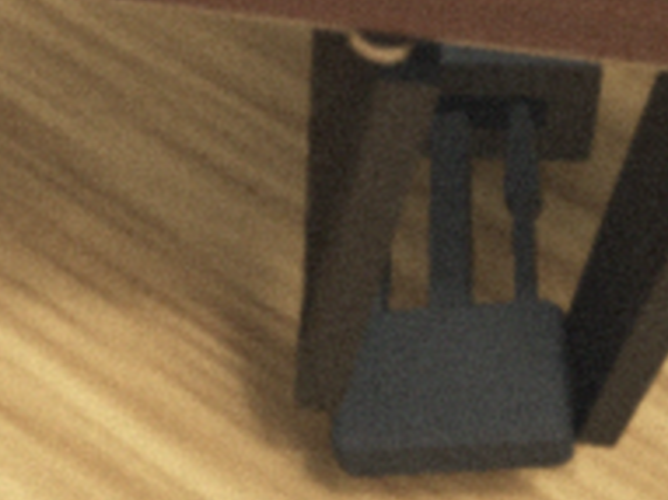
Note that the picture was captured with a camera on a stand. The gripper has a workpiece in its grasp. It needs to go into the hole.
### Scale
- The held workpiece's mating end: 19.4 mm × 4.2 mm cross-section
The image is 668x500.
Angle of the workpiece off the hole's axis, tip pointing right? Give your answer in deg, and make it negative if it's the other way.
1
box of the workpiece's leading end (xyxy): [370, 102, 532, 141]
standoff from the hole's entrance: 4.6 mm

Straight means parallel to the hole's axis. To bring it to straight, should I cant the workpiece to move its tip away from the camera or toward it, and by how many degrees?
Tip away from the camera, 2°

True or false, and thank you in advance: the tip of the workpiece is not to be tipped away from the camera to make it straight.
False
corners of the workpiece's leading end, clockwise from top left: (370, 119), (526, 102), (532, 126), (378, 141)

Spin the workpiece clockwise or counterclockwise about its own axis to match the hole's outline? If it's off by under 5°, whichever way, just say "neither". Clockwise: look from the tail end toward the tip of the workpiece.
clockwise
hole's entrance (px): (454, 111)
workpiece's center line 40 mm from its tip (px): (451, 448)

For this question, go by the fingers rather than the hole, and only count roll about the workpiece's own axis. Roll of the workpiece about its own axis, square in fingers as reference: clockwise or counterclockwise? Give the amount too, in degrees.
counterclockwise, 22°
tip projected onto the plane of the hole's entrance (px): (450, 90)
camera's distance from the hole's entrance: 23.5 cm

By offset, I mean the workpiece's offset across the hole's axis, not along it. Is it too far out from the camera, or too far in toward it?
Too far in toward the camera, 3.6 mm.

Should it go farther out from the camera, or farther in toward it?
Farther out from the camera, 3.6 mm.
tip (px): (451, 122)
